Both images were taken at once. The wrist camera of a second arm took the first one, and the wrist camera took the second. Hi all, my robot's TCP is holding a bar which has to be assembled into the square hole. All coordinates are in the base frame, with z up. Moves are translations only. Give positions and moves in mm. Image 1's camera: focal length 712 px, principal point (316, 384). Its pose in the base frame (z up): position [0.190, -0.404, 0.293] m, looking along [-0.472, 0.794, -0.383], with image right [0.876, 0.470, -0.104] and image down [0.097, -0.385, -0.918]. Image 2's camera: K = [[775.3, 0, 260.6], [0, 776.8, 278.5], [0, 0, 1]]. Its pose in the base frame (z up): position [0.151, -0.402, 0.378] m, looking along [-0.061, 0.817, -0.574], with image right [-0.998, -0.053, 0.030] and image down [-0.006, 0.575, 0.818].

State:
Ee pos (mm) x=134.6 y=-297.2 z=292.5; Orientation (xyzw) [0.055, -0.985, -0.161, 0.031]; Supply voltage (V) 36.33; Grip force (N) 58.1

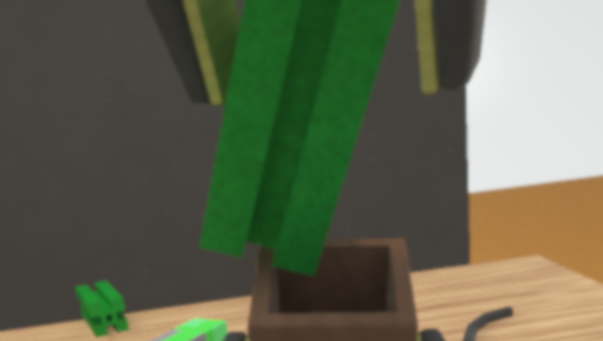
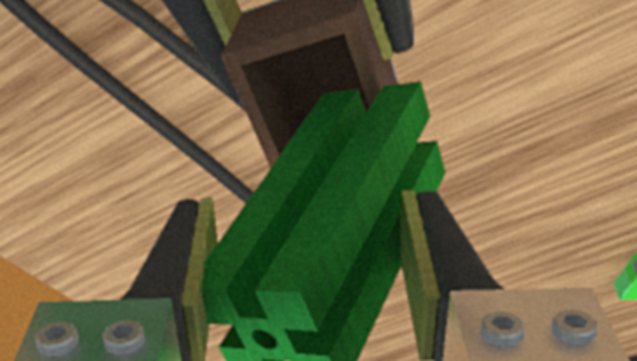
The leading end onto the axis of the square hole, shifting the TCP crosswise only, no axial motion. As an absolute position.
x=149.7 y=-299.8 z=288.4
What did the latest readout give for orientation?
[0.055, -0.985, -0.161, 0.031]
